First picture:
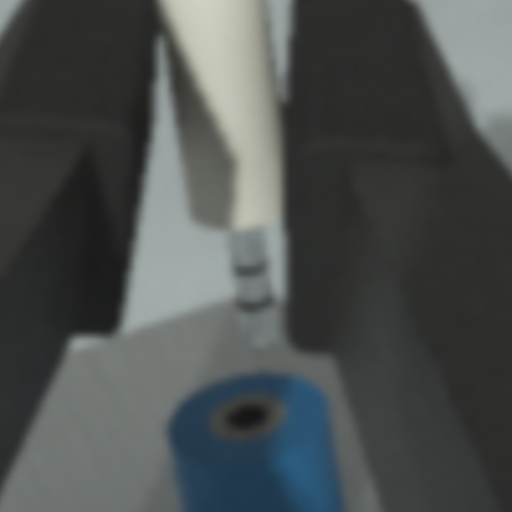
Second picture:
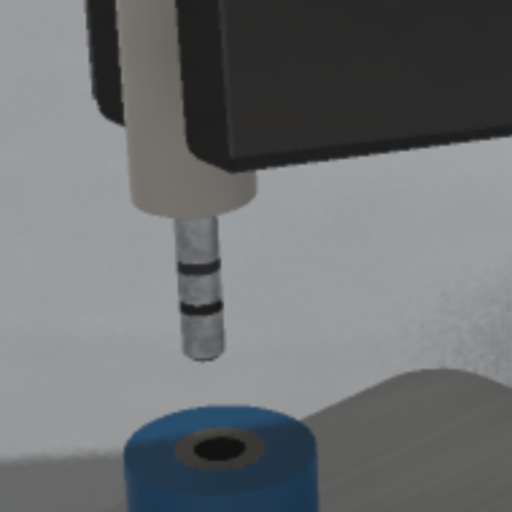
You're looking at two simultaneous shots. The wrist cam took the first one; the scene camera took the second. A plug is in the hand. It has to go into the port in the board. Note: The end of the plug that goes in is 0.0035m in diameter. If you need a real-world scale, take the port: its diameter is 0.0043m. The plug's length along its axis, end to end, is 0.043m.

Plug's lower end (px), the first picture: (261, 343)
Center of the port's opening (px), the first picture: (247, 417)
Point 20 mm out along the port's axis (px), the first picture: (213, 223)
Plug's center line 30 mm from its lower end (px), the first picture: (217, 43)
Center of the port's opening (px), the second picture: (219, 449)
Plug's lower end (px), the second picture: (204, 355)
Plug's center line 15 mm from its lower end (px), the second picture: (193, 181)
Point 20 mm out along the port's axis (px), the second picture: (208, 222)
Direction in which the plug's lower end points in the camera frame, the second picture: [0.06, 0.86, 0.51]
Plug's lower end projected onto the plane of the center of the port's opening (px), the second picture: (208, 436)
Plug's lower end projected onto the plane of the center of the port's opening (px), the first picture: (273, 413)

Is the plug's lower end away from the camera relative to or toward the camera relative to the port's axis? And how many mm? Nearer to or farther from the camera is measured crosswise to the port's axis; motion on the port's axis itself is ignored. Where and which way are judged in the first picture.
Toward, 0.2 mm

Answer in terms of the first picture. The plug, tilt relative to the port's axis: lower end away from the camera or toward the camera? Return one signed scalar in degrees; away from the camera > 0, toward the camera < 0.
0
